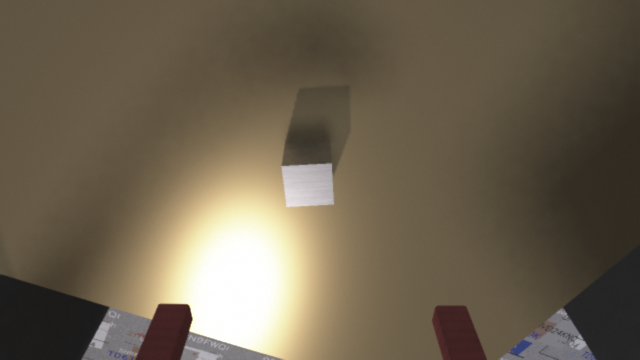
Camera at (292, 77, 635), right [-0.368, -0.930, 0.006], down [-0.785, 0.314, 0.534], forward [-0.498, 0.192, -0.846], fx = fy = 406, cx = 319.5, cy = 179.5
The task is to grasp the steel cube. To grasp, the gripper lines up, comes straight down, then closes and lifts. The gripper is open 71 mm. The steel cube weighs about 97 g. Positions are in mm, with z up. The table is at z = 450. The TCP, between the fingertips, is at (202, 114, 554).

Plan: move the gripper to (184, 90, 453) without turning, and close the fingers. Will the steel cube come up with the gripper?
No

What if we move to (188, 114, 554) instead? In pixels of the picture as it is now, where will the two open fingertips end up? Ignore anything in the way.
(217, 341) and (443, 342)

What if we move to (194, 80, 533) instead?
(309, 249) and (521, 250)
